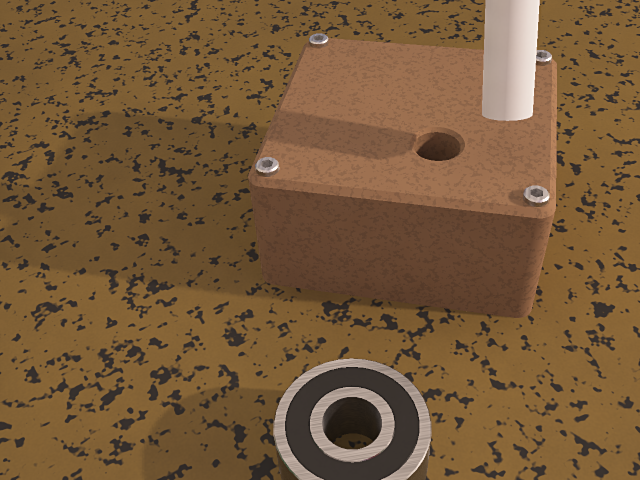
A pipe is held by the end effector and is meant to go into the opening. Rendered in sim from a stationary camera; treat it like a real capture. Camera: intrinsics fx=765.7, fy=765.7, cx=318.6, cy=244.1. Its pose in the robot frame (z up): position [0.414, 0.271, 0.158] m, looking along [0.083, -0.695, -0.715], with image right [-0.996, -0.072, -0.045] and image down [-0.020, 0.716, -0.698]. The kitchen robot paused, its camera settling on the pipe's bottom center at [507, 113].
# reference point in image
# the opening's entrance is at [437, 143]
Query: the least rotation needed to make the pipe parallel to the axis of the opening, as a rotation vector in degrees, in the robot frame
[-21, -2, 0]
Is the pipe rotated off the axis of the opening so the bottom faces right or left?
right
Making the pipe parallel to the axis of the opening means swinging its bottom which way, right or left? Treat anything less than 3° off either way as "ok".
left
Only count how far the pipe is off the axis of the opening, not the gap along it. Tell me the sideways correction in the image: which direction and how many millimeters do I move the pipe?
Left, 17.9 mm
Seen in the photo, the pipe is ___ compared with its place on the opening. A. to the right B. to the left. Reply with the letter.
A
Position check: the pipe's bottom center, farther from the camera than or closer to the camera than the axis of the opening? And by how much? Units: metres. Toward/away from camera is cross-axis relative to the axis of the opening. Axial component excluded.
closer, 0.0018 m
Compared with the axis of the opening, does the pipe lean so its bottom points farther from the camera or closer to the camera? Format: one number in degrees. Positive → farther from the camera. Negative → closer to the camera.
-20.4
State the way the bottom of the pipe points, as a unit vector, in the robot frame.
[-0.04, 0.36, -0.93]
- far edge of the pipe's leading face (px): [507, 107]
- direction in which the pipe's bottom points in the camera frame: [0.06, 0.91, 0.42]
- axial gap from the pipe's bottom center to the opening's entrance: 0.0135 m
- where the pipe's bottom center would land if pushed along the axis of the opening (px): [500, 153]
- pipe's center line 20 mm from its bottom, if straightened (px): [517, 48]
